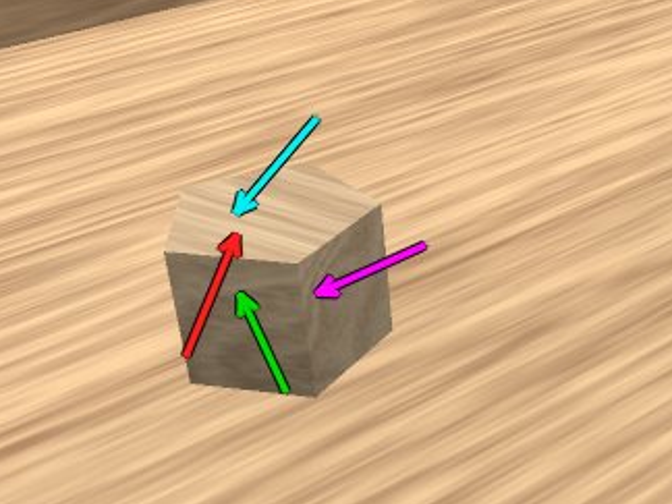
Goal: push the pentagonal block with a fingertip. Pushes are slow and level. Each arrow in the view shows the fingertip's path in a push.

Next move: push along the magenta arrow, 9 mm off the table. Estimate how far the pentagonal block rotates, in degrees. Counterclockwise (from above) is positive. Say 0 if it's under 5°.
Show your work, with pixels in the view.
The push goes from (423, 246) to (318, 293).
In the view, it goes mostly left.
The center of mass is at (277, 277). Projected to the push's height, it's at (282, 311).
The push's line passes through the center of mass.
Pushing left, through the center of mass, slides it with almost no turn.
Answer: 0
